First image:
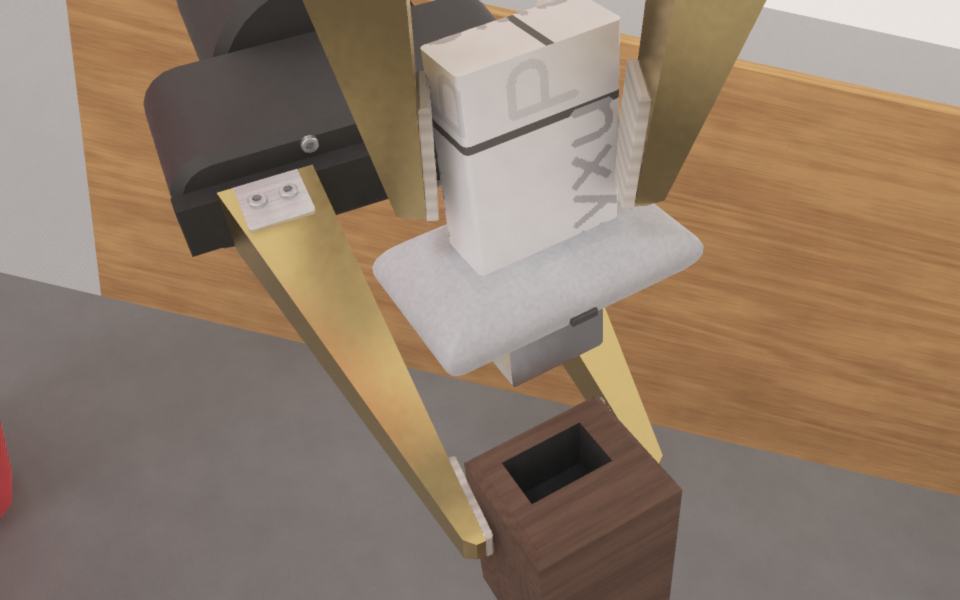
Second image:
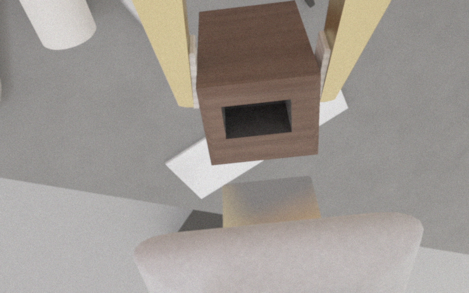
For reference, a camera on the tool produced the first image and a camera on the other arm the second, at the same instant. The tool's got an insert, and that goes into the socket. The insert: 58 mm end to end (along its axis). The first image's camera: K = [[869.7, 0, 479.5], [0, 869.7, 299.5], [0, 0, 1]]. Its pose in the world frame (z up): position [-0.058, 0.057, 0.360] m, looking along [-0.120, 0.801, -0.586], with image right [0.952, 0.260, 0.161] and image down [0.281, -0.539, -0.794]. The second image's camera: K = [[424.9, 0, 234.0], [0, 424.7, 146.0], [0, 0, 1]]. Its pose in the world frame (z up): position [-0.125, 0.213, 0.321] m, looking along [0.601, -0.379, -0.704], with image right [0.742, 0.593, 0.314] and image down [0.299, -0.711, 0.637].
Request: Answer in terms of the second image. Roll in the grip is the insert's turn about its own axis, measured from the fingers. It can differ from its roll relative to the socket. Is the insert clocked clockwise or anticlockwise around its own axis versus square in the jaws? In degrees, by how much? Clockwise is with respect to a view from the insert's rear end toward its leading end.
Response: Anticlockwise, 25°

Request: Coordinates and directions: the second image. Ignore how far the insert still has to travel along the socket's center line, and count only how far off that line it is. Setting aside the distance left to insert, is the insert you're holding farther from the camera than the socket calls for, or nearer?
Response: Nearer

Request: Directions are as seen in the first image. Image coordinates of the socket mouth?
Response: [556, 461]

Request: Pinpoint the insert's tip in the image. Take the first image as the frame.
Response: [541, 347]

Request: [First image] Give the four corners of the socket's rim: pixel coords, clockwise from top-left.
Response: [501, 462], [579, 422], [612, 460], [531, 504]

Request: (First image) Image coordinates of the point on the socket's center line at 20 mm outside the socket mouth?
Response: [553, 394]

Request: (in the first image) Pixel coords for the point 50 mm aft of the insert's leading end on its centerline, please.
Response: [524, 87]

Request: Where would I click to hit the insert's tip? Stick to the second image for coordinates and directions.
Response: [267, 196]

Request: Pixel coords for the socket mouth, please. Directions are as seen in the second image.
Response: [257, 119]

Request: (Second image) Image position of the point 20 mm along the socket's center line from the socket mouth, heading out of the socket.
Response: [264, 174]

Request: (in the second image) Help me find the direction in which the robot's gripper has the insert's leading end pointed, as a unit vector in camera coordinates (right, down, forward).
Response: [-0.04, -0.67, 0.74]

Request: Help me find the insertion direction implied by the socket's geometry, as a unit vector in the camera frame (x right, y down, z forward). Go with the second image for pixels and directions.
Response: [-0.04, -0.68, 0.74]

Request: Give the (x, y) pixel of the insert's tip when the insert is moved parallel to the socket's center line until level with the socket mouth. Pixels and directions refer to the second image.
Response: [256, 111]

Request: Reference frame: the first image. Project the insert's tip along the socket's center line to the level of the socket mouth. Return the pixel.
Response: [547, 451]
